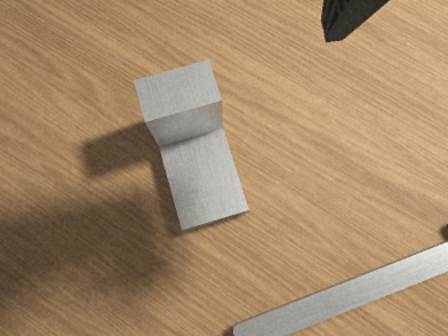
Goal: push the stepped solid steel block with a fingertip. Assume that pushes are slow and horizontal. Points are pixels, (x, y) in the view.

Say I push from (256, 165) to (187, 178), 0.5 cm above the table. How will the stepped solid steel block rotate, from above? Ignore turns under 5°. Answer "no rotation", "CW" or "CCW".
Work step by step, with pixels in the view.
In the view, it goes mostly left.
The center of mass is at (189, 131). Projected to the push's height, it's at (191, 140).
The push's line passes below the center of mass.
Pushing left, below the center of mass, turns it clockwise.
Answer: CW
